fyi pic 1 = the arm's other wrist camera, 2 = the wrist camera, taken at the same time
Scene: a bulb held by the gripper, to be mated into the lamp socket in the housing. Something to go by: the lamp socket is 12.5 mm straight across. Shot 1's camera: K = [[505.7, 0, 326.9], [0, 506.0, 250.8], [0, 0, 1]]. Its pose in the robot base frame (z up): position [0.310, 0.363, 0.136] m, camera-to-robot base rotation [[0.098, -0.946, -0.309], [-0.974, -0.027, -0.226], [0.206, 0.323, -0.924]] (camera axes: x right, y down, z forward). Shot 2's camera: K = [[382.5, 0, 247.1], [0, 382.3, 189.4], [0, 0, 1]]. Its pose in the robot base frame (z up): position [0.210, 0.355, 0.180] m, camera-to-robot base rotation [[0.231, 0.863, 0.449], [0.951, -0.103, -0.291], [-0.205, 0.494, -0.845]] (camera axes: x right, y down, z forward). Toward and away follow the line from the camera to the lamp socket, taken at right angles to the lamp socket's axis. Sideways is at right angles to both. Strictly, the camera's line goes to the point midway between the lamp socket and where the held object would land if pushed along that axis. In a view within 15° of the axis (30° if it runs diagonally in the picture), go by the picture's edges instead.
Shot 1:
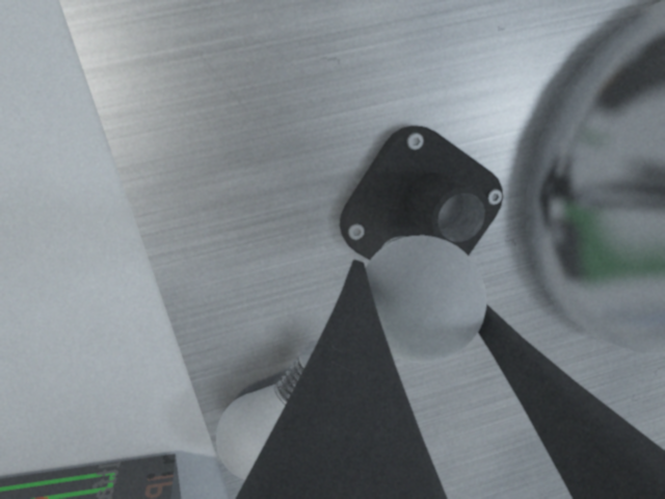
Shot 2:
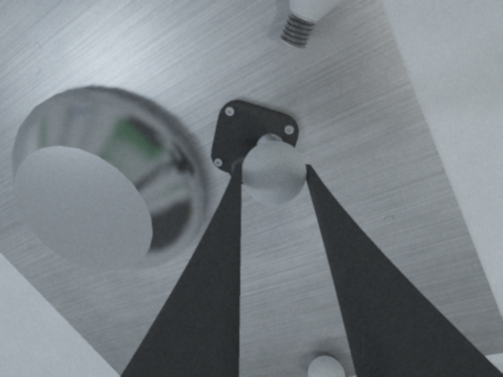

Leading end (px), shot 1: (401, 258)
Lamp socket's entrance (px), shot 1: (461, 217)
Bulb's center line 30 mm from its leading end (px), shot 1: (423, 305)
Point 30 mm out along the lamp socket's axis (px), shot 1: (531, 258)
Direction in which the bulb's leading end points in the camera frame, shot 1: [0.00, -0.28, 0.96]
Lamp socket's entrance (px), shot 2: (244, 170)
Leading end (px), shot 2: (269, 145)
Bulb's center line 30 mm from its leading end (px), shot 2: (274, 177)
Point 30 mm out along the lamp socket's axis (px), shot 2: (228, 203)
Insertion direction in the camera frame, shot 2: [0.20, -0.49, 0.85]
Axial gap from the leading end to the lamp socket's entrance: 1 mm
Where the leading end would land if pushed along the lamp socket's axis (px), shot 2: (270, 144)
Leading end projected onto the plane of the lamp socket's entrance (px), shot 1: (399, 257)
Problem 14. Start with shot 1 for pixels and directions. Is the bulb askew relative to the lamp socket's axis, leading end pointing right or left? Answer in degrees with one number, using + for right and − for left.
12
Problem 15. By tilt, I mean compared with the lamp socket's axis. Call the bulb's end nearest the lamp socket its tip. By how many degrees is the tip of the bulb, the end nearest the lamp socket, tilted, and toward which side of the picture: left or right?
12° to the right
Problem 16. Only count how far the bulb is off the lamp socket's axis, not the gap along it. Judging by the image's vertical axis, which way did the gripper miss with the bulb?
Down
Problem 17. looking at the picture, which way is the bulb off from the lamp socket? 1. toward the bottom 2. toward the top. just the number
1
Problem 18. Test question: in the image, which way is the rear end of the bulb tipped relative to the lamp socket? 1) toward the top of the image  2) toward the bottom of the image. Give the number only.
1
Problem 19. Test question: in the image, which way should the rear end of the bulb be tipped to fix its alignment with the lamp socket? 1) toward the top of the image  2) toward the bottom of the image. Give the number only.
2
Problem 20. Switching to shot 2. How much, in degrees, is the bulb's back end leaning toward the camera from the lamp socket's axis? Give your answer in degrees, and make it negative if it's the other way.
5
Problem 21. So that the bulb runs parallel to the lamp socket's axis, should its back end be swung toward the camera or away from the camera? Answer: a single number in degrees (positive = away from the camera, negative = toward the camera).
5
